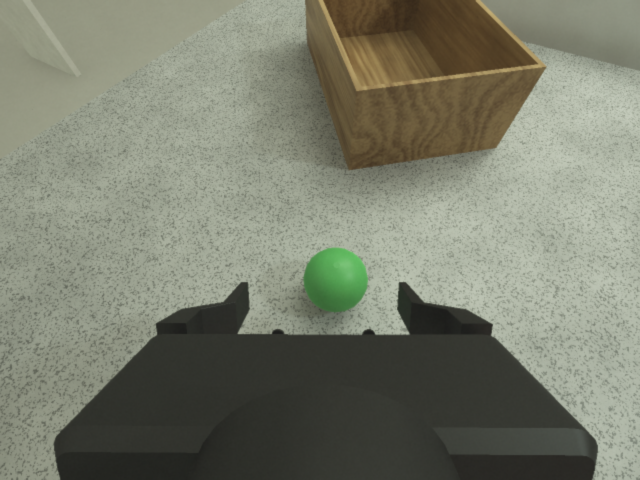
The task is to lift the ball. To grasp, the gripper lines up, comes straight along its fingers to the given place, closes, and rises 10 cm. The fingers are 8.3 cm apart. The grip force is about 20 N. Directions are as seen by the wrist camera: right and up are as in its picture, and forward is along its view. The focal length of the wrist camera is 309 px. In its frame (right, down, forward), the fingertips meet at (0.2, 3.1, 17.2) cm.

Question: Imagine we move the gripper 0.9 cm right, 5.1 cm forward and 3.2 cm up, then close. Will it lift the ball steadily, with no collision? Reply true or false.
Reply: false
